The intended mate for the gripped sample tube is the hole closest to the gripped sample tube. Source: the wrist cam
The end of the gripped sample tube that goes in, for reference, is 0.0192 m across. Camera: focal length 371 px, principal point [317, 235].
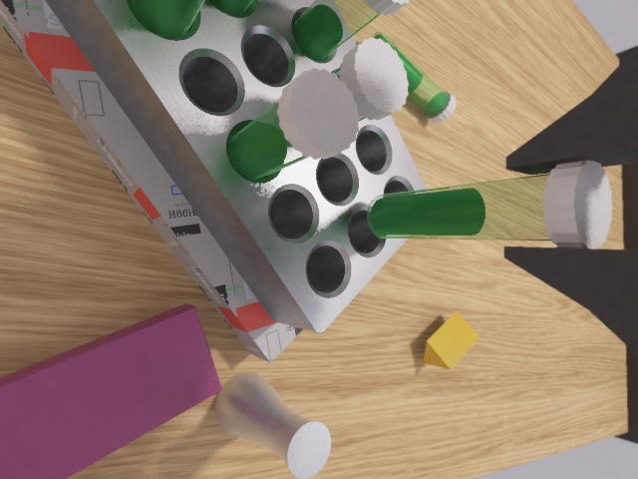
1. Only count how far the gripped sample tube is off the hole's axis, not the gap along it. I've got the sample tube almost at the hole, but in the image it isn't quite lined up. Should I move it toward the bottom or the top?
bottom

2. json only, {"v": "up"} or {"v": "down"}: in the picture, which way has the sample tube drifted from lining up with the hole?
{"v": "up"}

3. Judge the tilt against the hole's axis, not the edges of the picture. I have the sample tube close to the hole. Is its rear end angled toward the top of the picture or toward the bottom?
Bottom

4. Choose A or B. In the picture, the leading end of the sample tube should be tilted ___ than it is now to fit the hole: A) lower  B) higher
A

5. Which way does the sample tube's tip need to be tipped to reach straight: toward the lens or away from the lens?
Toward the lens, by 2°.

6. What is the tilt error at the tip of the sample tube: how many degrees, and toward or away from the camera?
2° away from the camera

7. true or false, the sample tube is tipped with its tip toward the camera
false

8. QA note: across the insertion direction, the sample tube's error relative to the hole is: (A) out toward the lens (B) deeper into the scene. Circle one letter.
B

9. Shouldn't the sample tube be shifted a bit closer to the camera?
Yes
